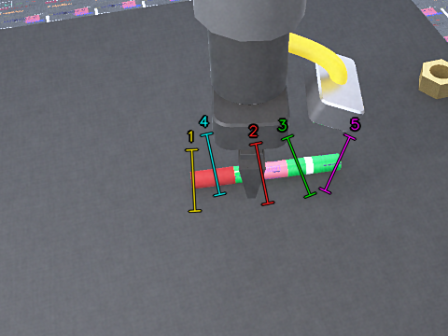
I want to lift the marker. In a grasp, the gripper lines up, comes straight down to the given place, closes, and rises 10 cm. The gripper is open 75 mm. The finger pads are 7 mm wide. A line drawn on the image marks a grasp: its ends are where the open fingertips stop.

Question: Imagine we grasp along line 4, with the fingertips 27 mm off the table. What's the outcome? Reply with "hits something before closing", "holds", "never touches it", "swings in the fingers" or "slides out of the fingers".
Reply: never touches it
